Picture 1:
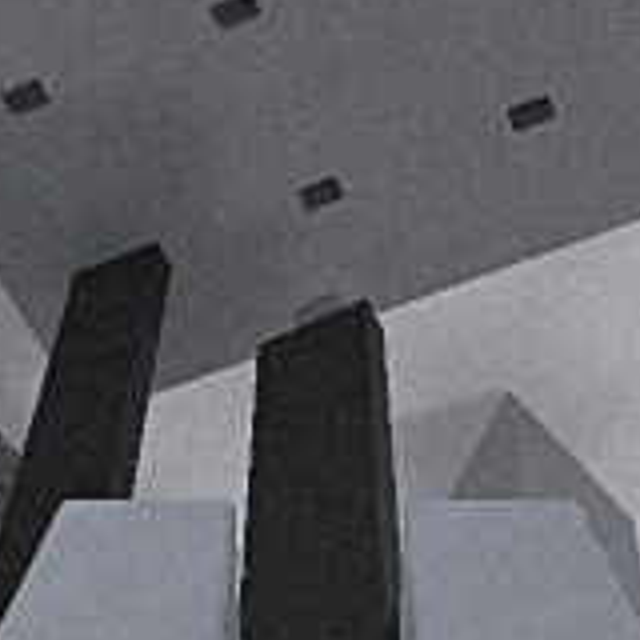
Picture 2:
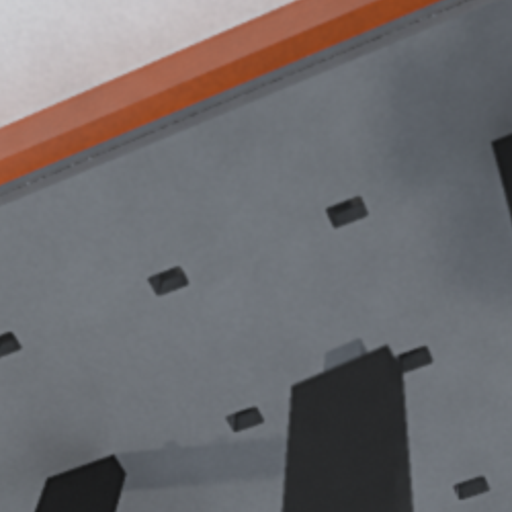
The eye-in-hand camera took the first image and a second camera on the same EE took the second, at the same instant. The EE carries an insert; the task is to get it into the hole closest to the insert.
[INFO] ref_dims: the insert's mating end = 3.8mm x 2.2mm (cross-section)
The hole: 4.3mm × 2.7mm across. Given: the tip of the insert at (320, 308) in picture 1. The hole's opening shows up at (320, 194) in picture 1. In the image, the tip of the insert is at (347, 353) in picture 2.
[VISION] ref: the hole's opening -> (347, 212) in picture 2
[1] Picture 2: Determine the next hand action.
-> Turn the insert 4 degrees clockwise, as seen from its tail end. Move the insert 2.6 mm closer to the camera. Then push it straight in.
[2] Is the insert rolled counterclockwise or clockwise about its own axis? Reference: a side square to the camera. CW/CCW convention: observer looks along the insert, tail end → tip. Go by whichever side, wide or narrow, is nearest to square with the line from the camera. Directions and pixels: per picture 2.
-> counterclockwise
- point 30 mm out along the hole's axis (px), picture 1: (323, 356)
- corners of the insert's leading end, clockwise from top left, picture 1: (294, 307), (335, 289), (346, 309), (306, 327)
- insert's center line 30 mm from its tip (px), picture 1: (320, 544)
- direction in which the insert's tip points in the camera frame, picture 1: [0.00, -0.54, 0.84]
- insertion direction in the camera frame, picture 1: [-0.01, -0.55, 0.84]
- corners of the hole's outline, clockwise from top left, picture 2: (324, 208), (360, 194), (369, 215), (334, 229)
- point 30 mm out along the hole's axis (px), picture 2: (344, 346)
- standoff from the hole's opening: 26.8 mm
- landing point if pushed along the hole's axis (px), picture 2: (348, 234)
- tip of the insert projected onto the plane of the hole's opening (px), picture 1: (318, 170)
